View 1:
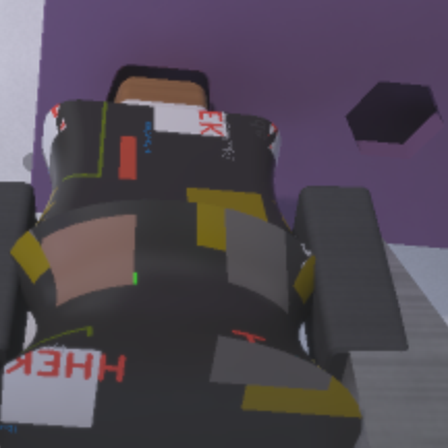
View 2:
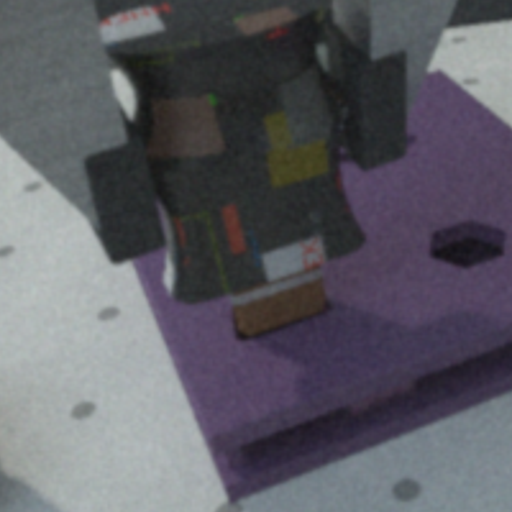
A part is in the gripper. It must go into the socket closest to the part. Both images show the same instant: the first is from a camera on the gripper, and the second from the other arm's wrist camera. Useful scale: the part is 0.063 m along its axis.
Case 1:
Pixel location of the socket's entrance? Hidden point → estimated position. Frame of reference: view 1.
[160, 98]
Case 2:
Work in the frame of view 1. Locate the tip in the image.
[160, 102]
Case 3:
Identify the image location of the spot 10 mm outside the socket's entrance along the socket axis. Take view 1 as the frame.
[161, 131]
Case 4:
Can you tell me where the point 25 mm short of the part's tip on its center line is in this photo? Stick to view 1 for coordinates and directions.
[163, 193]
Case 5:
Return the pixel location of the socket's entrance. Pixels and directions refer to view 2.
[277, 309]
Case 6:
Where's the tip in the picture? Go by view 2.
[278, 310]
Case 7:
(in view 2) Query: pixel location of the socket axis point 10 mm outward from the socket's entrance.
[268, 269]
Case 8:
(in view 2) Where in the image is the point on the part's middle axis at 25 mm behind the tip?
[255, 205]
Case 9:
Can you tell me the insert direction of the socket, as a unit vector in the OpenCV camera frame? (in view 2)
[0.10, 0.80, 0.60]
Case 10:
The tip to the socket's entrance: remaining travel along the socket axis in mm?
0.2 mm
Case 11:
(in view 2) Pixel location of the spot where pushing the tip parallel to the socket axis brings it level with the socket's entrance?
[278, 311]
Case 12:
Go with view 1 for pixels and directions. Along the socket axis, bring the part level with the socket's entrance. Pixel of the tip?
[160, 101]
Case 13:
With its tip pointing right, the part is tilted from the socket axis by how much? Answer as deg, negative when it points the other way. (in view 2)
0
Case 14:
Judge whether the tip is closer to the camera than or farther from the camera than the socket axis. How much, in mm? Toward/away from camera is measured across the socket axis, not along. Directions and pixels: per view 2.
0.6 mm closer
